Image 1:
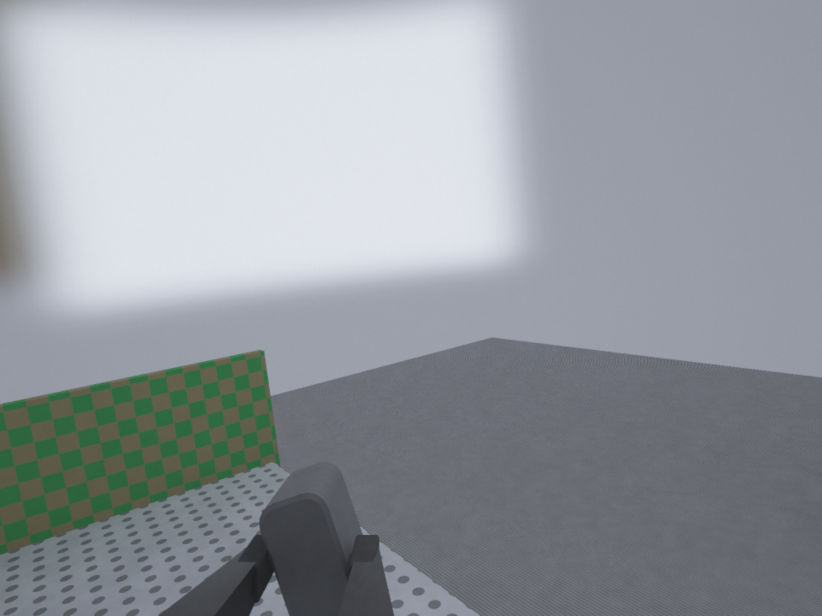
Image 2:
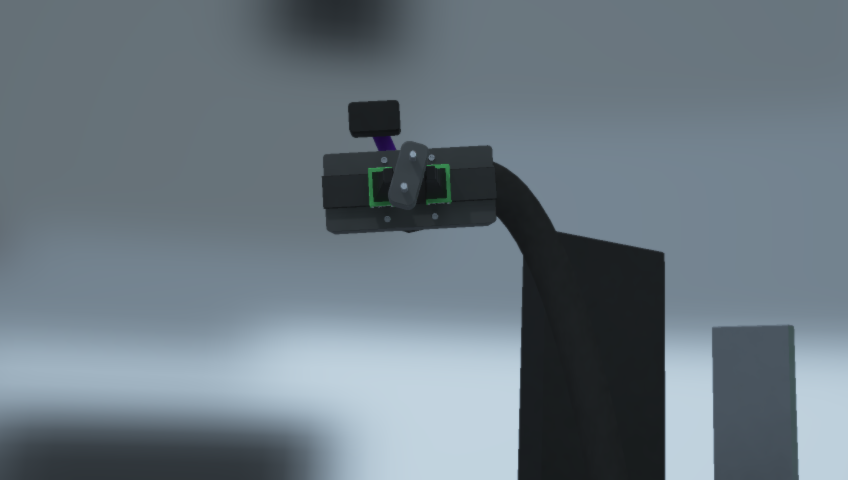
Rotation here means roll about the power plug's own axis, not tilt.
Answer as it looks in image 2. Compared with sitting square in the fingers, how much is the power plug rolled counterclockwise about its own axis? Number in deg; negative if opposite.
-19

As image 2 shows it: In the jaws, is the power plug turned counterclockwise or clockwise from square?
clockwise
